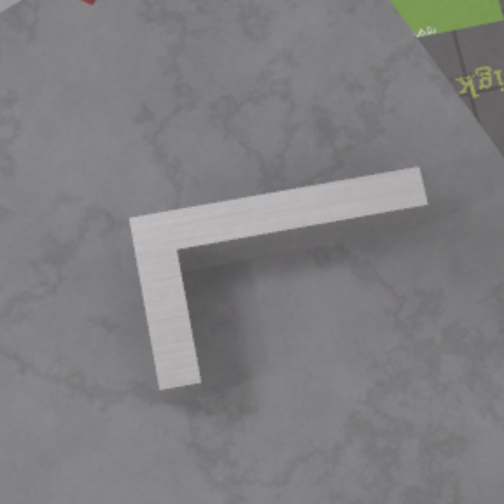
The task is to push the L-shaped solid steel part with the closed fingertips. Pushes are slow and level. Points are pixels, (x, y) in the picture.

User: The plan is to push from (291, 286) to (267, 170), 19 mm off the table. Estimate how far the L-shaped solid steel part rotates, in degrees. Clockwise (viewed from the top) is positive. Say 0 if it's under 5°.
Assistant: -28
